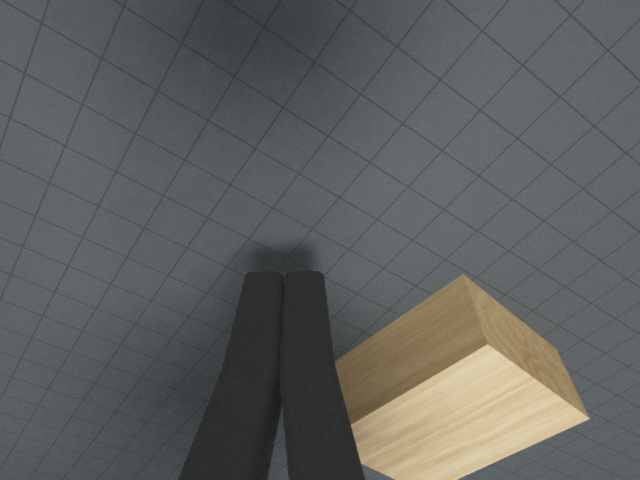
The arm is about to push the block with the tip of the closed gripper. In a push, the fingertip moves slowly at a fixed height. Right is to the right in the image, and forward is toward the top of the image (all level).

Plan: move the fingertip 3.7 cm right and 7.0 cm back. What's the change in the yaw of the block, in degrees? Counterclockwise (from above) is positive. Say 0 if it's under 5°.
45

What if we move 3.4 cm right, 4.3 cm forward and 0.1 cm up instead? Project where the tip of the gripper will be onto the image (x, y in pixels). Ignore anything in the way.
(442, 149)

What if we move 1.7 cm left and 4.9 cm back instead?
(237, 407)

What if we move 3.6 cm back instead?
(290, 381)

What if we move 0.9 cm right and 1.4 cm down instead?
(318, 261)
